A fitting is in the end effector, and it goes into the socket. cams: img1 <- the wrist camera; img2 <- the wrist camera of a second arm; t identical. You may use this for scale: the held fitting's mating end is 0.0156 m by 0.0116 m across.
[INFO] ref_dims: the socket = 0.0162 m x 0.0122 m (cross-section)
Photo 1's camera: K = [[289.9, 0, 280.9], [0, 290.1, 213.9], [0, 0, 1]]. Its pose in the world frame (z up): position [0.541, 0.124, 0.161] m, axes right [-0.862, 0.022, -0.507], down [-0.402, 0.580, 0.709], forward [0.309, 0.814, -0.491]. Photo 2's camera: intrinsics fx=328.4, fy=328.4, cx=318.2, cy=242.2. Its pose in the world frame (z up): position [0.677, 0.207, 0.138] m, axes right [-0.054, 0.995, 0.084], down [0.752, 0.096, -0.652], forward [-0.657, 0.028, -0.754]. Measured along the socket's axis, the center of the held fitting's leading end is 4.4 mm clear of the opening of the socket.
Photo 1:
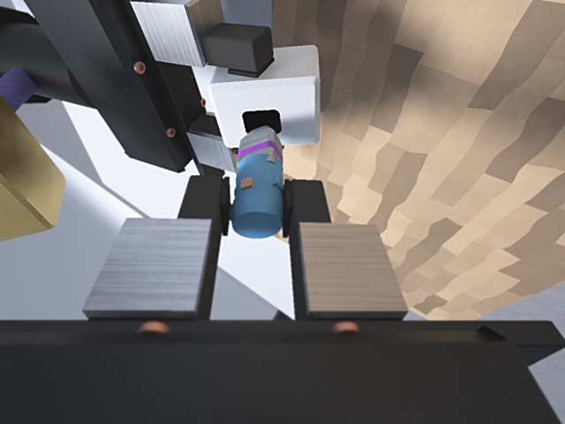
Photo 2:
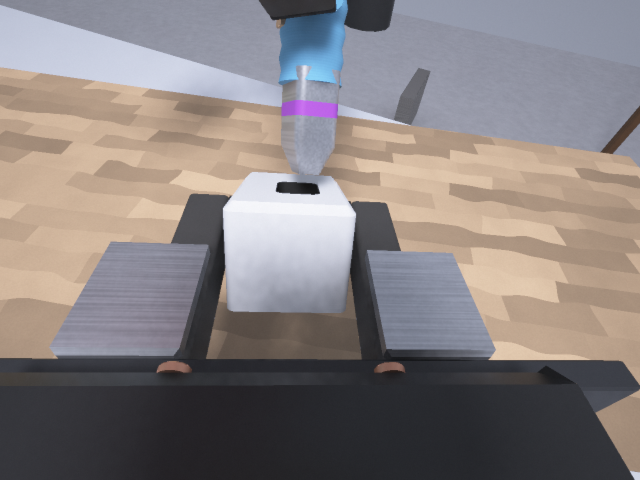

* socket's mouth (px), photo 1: (262, 123)
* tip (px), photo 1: (261, 133)
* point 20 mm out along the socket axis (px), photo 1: (257, 154)
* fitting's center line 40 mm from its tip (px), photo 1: (258, 206)
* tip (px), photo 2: (305, 172)
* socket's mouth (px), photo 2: (297, 187)
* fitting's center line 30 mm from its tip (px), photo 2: (311, 53)
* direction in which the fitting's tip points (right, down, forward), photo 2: [-0.06, 0.95, 0.31]
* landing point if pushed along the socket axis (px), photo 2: (304, 188)
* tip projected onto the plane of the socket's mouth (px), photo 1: (262, 127)
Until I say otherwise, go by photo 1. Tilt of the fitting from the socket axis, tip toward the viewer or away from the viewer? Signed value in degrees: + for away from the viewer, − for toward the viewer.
1
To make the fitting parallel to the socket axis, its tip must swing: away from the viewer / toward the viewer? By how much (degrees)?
toward, 1°
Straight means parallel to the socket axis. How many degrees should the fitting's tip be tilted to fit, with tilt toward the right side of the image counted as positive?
3°
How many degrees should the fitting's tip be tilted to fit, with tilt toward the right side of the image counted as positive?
3°
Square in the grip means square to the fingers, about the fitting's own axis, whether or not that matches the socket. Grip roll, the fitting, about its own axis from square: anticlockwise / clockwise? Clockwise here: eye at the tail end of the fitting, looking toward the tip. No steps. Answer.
anticlockwise
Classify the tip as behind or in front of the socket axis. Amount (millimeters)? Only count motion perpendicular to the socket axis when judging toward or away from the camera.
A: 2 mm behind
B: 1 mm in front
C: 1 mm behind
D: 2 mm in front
A
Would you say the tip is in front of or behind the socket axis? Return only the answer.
behind
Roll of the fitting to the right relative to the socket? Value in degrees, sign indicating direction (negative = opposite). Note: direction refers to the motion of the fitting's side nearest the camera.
-18
